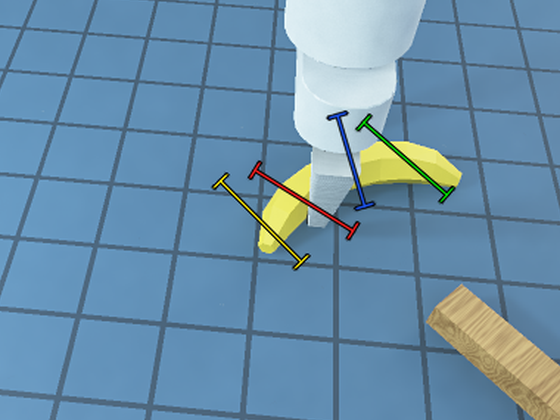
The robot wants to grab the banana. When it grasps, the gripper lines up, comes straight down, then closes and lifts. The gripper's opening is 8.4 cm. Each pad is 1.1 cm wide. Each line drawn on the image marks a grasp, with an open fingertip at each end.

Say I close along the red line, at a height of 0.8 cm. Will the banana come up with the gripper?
Yes
